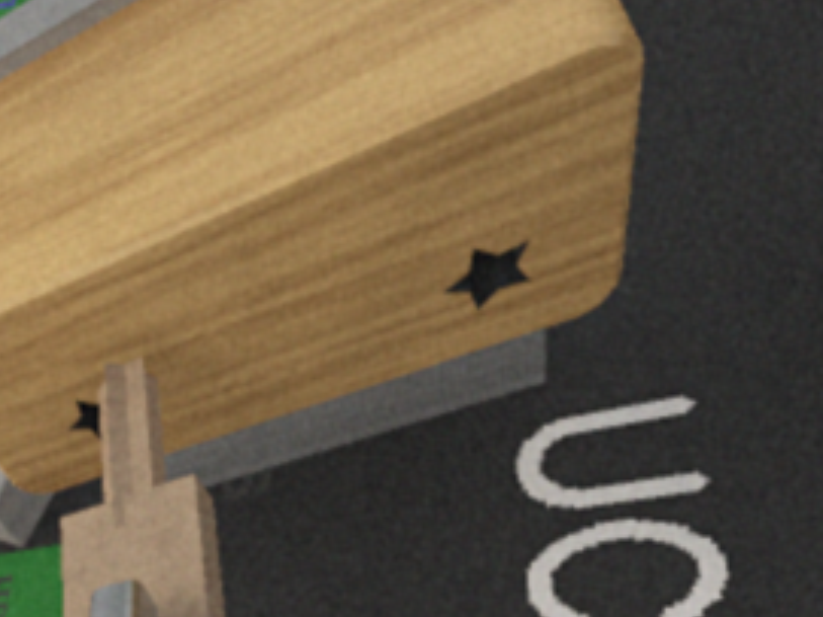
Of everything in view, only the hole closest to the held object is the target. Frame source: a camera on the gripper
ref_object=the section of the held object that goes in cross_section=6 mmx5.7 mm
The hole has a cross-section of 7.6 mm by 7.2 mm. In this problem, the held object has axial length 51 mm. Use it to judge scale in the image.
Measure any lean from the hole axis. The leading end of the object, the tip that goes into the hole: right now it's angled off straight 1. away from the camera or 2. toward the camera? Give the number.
2

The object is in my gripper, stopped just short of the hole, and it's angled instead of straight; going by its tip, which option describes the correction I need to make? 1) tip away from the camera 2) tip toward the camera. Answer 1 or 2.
1

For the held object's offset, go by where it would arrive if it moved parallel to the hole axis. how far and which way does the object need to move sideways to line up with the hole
3.0 mm left

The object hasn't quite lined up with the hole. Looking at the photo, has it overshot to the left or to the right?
It has overshot to the right.

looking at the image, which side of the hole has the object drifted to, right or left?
right

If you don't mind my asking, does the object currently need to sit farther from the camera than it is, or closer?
farther
